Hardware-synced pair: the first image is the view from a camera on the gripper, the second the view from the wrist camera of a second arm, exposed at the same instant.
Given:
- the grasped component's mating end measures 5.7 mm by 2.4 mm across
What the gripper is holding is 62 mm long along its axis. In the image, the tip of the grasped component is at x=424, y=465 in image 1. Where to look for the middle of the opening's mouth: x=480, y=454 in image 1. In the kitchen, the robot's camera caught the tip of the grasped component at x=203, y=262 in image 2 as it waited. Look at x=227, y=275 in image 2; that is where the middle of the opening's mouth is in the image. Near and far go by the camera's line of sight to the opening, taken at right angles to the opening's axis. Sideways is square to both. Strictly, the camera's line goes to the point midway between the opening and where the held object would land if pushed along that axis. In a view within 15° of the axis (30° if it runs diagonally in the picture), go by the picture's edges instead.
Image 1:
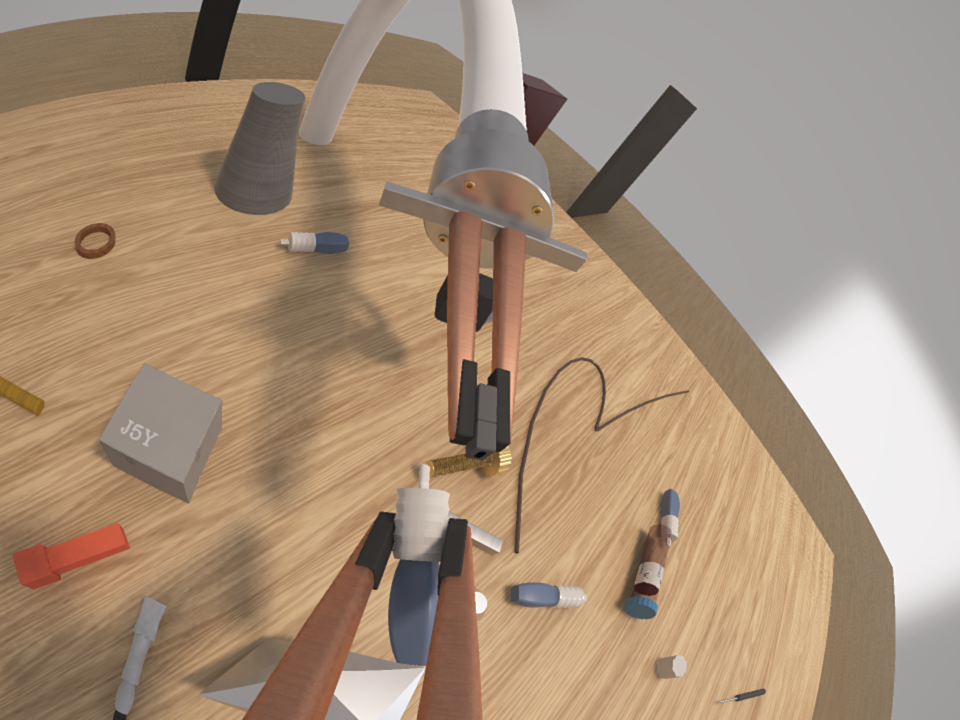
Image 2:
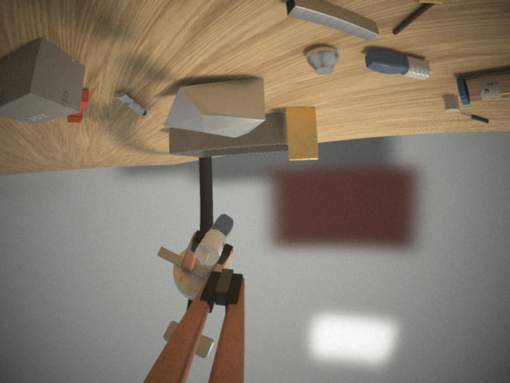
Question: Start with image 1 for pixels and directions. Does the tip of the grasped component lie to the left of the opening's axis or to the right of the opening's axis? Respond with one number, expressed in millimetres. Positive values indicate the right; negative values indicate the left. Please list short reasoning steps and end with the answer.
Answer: Tip at x=424, y=465, opening at x=480, y=454
Gap along the axis ≈ 5.4 mm
Pushed straight in, it lands at x=426, y=450
Its miss has a component of 54.0 px to the left
Scale that way ≈ 3.09 px/mm
Offset = 54.0 / 3.09 = 17.5 mm
=> -17.5
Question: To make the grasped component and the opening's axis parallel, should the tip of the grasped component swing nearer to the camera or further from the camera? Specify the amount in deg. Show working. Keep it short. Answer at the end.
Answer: If it were straight, the grasped component would be seen about 71° from end-on
It's seen about 79° from end-on
Its back end leans 79 - 71 = 8° further from the camera, so its tip points nearer to the camera
=> Further, 8°
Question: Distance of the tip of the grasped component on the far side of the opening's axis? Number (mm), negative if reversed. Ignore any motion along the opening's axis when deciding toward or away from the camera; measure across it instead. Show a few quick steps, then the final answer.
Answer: Image 1: tip at x=424, y=465, opening at x=480, y=454
Image 2: tip at x=203, y=262, opening at x=227, y=275
Let g be the gap along the axis, d the offset away from image 1's camera, and s the offset to the right in image 1
s ≈ -17.5 mm
In image 1 it looks 4.4 mm out along the axis: 0.93 g + 0.36 d + 0.02 s = 4.4
In image 2 it looks 3.7 mm out along the axis: 0.54 g + 0.84 d - 0.08 s = 3.7
Solving: g = 5.4 mm, d = -0.7 mm
=> -0.7
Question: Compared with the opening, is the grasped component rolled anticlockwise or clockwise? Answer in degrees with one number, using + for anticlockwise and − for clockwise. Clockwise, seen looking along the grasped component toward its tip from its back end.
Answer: 32
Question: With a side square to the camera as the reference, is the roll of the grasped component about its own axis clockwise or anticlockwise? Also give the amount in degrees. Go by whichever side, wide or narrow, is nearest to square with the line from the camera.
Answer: Anticlockwise, 17°
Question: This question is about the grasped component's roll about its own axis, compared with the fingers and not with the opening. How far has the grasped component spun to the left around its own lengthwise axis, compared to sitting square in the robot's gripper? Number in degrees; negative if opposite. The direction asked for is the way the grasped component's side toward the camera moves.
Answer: 9
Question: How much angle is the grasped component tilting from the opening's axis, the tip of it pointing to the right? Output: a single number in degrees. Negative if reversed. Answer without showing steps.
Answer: -1
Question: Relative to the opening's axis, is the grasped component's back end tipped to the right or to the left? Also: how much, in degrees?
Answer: Right, 1°
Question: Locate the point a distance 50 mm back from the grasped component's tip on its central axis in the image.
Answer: x=417, y=622
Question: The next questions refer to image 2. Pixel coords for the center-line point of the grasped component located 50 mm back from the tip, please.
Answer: x=221, y=227
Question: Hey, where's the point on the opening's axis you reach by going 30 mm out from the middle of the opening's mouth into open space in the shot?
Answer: x=234, y=254
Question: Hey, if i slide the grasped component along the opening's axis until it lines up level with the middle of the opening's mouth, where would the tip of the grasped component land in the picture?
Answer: x=200, y=266
